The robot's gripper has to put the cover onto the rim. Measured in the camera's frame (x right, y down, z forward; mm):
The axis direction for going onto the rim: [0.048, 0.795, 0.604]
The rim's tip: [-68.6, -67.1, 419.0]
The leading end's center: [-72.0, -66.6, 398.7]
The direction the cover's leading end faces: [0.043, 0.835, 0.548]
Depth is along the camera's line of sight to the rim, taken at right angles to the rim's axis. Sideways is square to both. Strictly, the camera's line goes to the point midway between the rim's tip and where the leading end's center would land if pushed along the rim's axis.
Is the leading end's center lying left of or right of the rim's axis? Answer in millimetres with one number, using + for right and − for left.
-6.3

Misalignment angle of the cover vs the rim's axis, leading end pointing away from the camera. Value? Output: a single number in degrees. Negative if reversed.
-4

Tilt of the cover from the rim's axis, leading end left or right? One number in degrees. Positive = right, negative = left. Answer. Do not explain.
-1

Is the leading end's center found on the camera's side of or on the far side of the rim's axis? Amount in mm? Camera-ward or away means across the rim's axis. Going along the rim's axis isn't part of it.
camera's side, 15.5 mm
